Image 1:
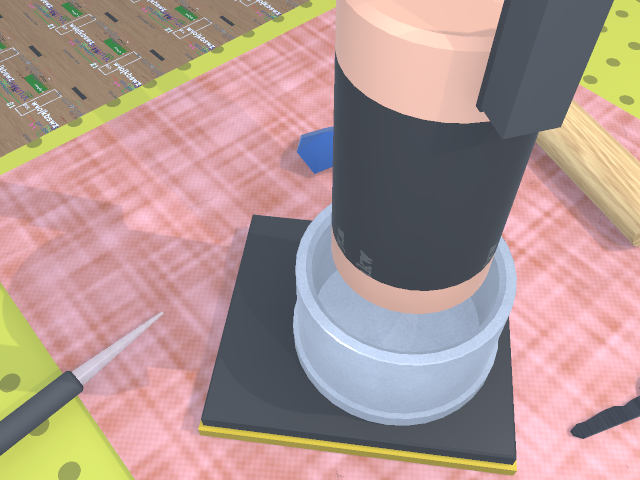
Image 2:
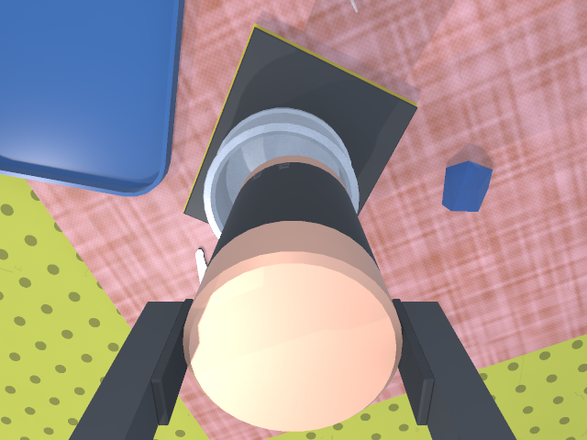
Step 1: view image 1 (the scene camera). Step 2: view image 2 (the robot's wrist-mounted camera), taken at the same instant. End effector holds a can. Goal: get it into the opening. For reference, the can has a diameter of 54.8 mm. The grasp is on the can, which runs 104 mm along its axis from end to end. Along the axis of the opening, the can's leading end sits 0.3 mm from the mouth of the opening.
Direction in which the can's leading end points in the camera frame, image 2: [0.00, -0.36, 0.93]
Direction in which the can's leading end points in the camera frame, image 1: [0.00, 0.61, 0.79]
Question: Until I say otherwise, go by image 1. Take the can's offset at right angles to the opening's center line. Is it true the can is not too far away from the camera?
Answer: No
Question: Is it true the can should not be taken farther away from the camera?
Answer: Yes
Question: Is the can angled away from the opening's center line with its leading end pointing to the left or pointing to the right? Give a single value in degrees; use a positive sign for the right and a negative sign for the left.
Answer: 0
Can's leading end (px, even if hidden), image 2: (293, 210)
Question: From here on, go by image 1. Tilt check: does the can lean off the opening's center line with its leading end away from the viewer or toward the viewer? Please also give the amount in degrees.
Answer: 0°
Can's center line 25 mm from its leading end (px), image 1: (418, 201)
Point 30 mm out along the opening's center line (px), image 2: (279, 226)
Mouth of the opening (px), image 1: (405, 264)
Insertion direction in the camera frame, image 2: [0.00, -0.37, 0.93]
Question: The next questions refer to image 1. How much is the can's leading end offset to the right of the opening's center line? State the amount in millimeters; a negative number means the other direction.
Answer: 0.5
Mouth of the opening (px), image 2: (281, 202)
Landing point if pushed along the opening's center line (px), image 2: (293, 209)
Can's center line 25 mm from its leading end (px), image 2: (293, 230)
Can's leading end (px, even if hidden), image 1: (409, 248)
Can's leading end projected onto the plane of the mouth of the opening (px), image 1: (409, 249)
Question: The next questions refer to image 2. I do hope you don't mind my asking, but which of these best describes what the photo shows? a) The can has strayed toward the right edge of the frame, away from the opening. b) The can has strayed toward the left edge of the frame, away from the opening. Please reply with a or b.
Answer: a
